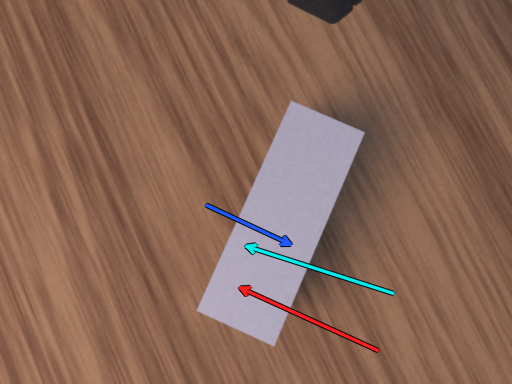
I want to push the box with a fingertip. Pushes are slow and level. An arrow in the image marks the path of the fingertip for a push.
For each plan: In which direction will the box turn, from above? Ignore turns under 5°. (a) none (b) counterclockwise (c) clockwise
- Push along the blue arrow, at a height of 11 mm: b
